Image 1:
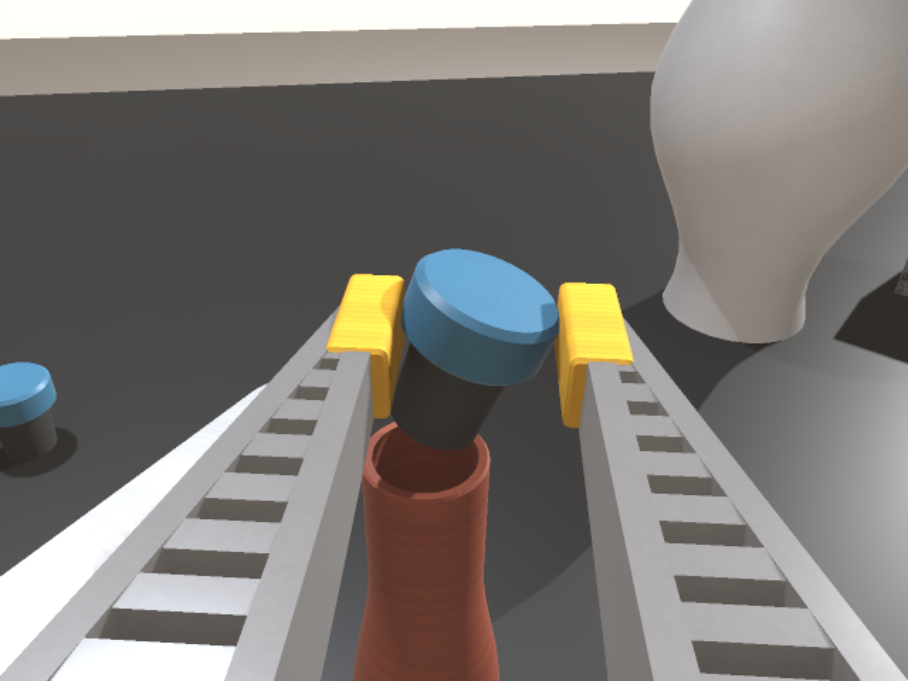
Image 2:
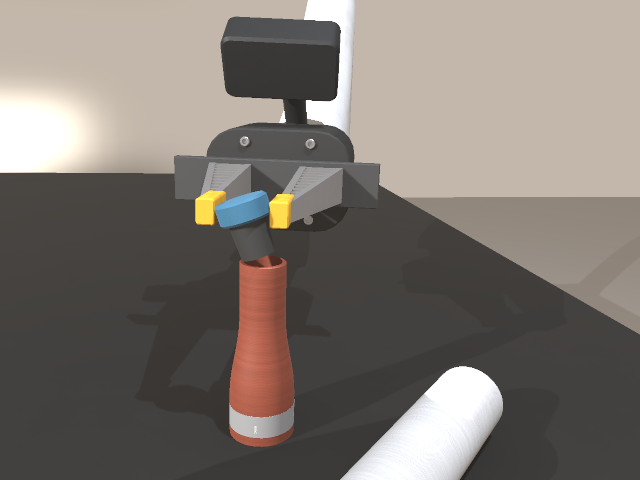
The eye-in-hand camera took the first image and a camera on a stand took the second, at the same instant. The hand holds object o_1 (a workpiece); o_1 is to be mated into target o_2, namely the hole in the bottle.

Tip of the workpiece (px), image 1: x=434, y=416
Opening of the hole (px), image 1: x=425, y=454
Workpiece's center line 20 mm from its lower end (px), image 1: x=483, y=309
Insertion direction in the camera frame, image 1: [-0.02, 0.84, 0.55]
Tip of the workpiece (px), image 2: x=258, y=254
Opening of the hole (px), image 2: x=263, y=261
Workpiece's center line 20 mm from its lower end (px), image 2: x=242, y=206
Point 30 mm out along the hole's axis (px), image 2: x=263, y=187
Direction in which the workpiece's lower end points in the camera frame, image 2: [0.30, 0.93, 0.21]
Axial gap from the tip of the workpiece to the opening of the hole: 4 mm
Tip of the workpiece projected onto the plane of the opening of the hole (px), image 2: x=258, y=264
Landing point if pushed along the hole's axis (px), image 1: x=434, y=436
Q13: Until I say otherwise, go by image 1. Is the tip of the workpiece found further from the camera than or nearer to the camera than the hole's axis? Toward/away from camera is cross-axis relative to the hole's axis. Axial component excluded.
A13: Further
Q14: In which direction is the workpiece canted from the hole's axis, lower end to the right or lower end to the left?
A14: Left
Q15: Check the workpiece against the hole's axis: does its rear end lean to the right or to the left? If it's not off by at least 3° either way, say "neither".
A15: Right
